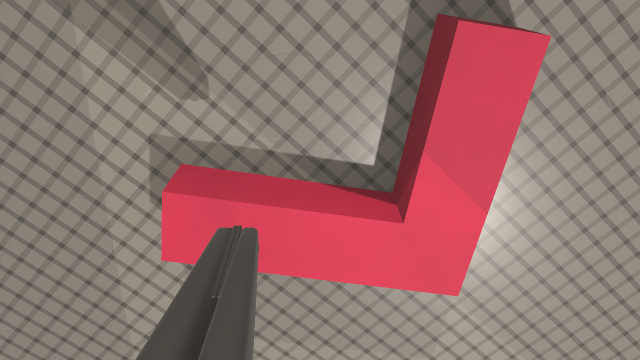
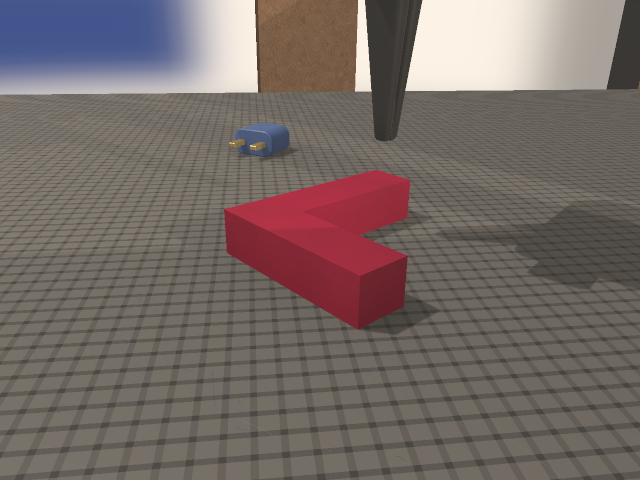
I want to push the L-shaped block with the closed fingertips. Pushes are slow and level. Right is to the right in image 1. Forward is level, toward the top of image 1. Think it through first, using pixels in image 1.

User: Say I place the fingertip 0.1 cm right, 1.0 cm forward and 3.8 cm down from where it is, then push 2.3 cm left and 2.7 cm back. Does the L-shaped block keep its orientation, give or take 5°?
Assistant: Center of mass: (369, 193)
Path: (254, 158) to (198, 223)
Looking along the push, its line passes 4.4 cm right of the center of mass.
Pushing on the right turns it counterclockwise.
Answer: No
